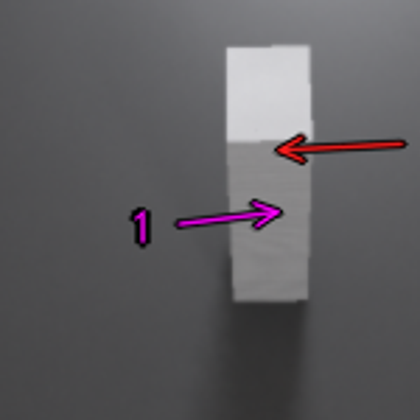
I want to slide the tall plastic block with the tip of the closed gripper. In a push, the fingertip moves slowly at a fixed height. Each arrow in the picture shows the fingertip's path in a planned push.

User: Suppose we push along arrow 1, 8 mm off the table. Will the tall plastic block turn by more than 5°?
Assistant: Yes.
